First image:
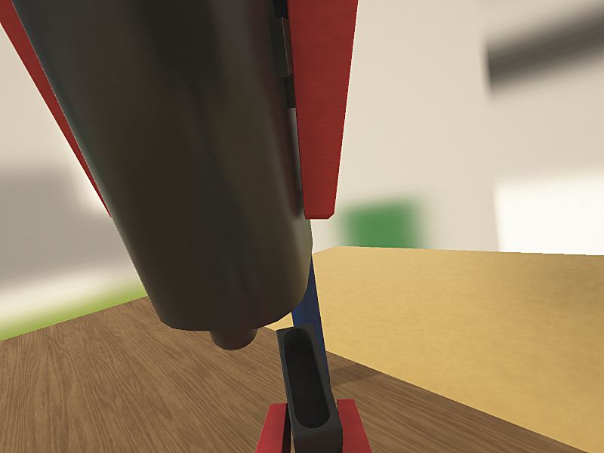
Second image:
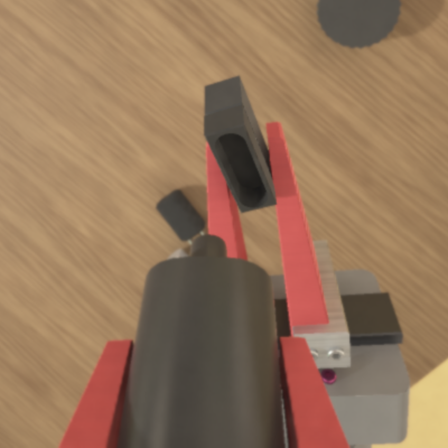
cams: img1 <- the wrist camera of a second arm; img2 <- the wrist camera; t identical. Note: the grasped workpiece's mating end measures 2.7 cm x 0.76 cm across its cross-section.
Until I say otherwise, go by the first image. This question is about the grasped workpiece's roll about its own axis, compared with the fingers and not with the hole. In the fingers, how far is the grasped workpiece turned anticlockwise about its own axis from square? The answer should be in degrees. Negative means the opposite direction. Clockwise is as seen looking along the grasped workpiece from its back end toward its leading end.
0
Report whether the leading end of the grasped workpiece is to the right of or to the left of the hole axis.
Left
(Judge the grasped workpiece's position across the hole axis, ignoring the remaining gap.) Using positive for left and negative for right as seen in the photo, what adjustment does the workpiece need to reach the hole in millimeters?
-9 mm
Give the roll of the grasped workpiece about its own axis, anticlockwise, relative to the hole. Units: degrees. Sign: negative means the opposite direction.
-17
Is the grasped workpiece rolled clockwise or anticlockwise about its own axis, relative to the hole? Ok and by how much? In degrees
Clockwise, 17 degrees
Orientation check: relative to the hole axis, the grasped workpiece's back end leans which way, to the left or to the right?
Left
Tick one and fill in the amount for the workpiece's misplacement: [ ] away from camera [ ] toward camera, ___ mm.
Toward camera, 1 mm
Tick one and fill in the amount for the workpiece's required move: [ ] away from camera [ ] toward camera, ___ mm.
Away from camera, 1 mm
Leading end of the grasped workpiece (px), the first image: [249, 295]
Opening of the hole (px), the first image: [304, 370]
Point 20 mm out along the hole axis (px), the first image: [297, 311]
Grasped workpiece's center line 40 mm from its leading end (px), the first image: [192, 74]
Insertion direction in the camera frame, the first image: [0.07, 0.86, 0.50]
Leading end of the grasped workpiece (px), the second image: [211, 272]
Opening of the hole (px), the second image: [242, 172]
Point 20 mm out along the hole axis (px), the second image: [247, 232]
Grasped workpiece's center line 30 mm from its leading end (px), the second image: [205, 424]
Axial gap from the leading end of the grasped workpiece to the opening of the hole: 28 mm
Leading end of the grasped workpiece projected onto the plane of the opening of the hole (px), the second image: [211, 183]
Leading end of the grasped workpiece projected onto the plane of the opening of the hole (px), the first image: [267, 382]
